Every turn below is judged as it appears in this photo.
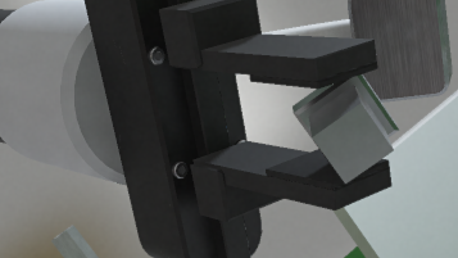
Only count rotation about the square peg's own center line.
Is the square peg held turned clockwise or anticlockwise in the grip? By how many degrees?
Anticlockwise, 27°
